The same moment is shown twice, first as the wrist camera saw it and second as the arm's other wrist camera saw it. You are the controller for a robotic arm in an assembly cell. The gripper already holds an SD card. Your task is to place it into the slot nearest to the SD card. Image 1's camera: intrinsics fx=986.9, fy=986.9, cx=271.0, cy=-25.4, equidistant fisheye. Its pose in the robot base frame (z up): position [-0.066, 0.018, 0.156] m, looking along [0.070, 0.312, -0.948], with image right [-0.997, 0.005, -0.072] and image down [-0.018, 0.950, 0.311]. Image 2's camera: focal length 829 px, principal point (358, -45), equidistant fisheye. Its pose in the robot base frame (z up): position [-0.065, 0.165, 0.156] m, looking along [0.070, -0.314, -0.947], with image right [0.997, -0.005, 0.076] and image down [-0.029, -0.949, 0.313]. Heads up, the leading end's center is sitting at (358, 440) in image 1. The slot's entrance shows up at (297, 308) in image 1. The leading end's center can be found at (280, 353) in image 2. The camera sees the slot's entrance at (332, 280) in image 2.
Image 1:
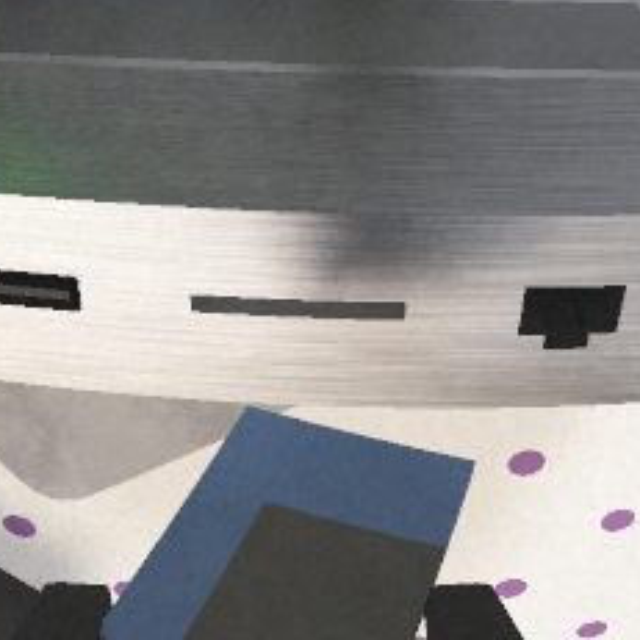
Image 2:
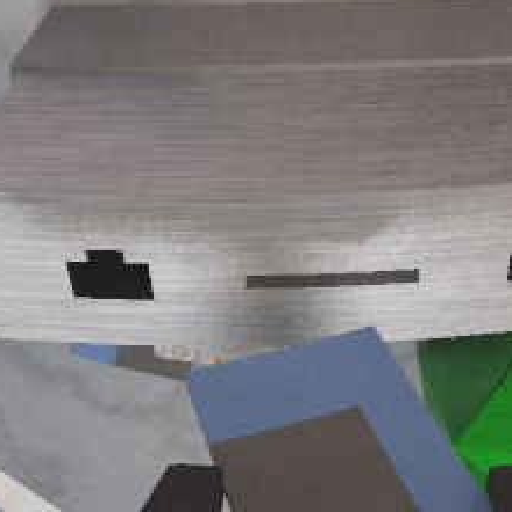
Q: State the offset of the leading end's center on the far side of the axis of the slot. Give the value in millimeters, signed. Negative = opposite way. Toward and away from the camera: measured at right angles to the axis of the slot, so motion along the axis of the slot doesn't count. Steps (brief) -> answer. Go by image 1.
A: Image 1: leading end at (358, 440), slot at (297, 308)
Image 2: leading end at (280, 353), slot at (332, 280)
Let g be the gap along the axis, d the offset away from image 1's camera, and s the offset to the right in image 1
s ≈ 7.1 mm
In image 1 it looks 13.2 mm out along the axis: 0.61 g + 0.79 d - 0.04 s = 13.2
In image 2 it looks 8.8 mm out along the axis: 0.65 g - 0.76 d - 0.03 s = 8.8
Solving: g = 17.8 mm, d = 3.3 mm
Final answer: 3.3
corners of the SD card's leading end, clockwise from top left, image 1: (248, 404), (475, 459), (473, 473), (248, 418)
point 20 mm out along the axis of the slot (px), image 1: (287, 430)
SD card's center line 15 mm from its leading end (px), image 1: (306, 545)
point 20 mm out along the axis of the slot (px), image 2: (340, 383)
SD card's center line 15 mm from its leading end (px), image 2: (324, 442)
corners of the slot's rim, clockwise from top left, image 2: (244, 275), (419, 268), (418, 282), (245, 289)
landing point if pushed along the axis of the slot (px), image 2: (280, 264)
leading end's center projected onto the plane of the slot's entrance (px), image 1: (358, 333)
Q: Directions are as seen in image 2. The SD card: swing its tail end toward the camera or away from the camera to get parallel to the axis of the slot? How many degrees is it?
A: 0°
